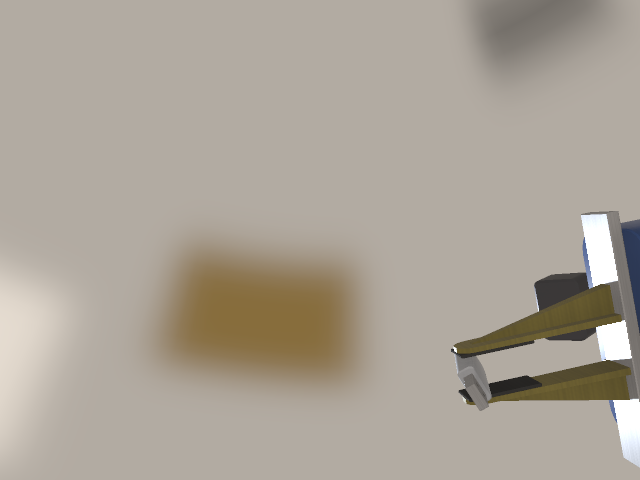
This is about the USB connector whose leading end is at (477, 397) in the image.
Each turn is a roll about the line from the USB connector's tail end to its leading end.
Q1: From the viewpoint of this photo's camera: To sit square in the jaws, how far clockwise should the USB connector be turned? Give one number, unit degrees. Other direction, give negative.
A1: 22
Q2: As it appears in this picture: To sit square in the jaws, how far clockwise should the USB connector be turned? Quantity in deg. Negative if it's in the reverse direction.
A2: 22
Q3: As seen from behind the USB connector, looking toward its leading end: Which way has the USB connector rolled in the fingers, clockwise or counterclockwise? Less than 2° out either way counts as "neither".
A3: clockwise
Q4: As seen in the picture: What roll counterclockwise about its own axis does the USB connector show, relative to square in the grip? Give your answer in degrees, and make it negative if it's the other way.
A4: 22
